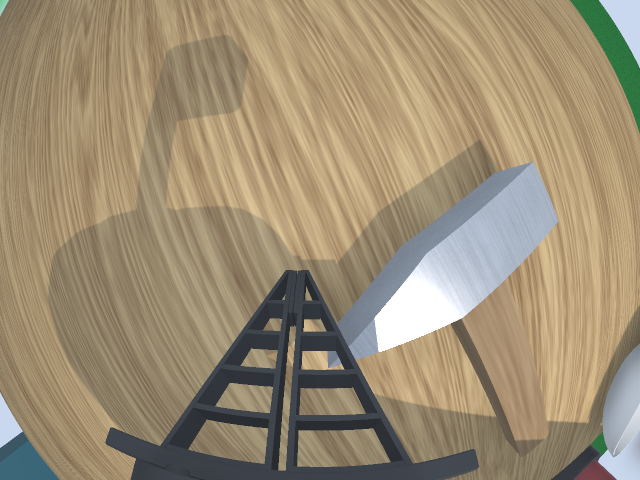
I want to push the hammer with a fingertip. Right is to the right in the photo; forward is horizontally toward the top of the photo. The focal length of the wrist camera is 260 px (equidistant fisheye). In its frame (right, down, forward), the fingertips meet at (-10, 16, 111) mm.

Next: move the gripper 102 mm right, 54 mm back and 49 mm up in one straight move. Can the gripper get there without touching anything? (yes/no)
no

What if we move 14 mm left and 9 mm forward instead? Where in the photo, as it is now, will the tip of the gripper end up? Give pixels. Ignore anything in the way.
(266, 257)

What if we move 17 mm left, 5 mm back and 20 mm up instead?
(247, 300)

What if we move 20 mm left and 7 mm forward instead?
(253, 260)
